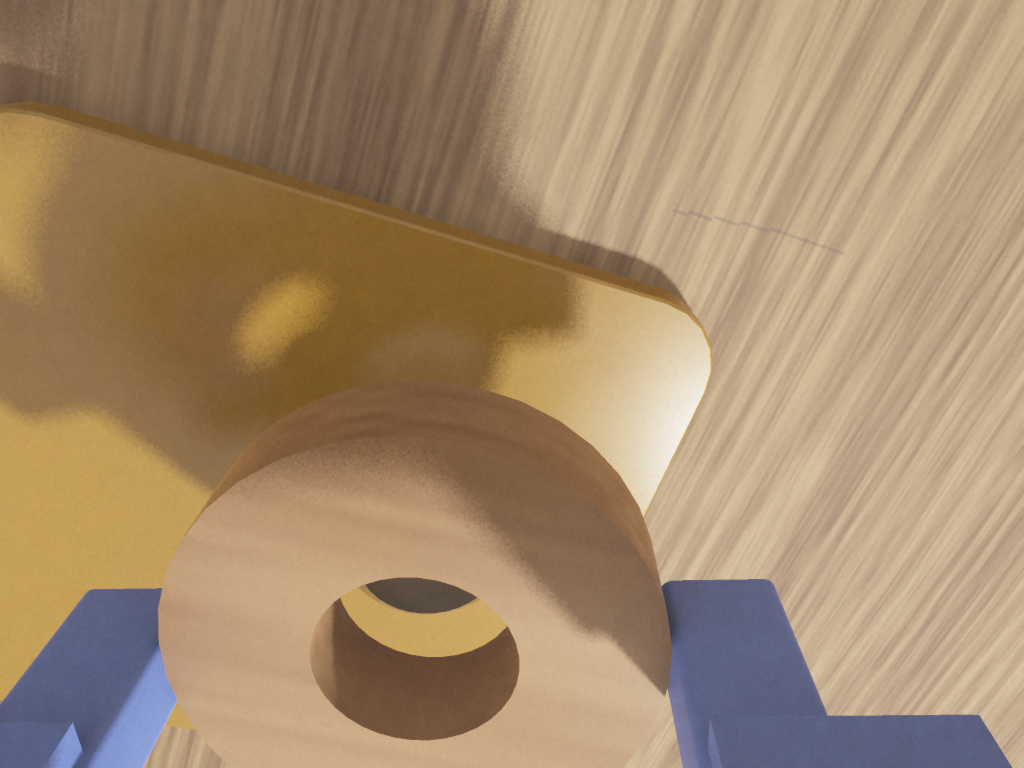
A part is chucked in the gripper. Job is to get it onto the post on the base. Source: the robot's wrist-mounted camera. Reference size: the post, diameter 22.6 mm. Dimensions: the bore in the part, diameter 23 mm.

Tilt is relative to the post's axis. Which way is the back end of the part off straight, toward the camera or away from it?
Toward the camera, by 3°.
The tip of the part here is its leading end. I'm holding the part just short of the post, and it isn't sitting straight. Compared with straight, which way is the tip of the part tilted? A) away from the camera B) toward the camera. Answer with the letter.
A
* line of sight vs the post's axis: 39 degrees
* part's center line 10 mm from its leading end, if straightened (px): (428, 644)
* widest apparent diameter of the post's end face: 144 px
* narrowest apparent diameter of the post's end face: 113 px
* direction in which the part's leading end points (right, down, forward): [0.03, -0.41, 0.91]
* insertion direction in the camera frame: [-0.09, -0.46, 0.88]
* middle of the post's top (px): (429, 559)
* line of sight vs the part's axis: 38 degrees
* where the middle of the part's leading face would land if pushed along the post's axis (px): (429, 559)
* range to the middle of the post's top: 11.0 cm
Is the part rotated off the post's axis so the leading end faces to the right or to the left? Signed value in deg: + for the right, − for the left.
7
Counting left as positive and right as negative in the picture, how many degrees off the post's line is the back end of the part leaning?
7°
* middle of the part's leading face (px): (429, 585)
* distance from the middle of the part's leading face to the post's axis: 0.1 mm
